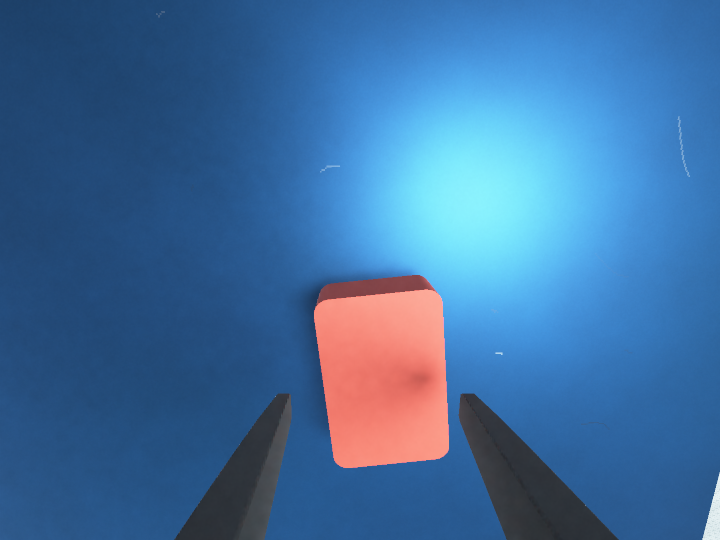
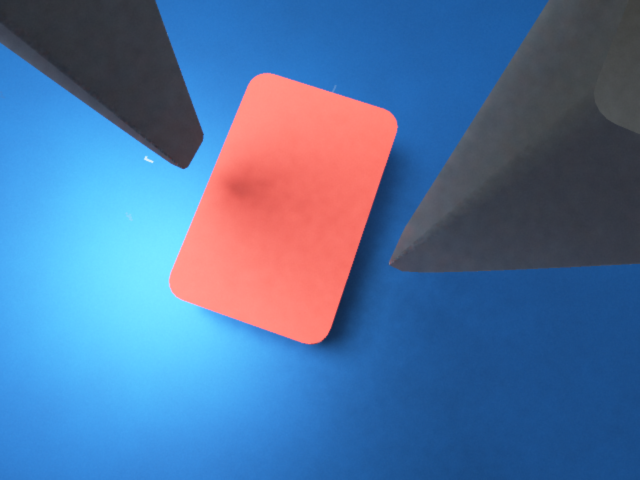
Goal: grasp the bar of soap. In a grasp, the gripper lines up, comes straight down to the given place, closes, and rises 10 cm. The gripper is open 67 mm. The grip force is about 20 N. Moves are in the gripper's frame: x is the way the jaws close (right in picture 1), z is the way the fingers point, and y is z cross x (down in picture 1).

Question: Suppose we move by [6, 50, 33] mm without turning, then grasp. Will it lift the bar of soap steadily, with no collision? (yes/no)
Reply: no
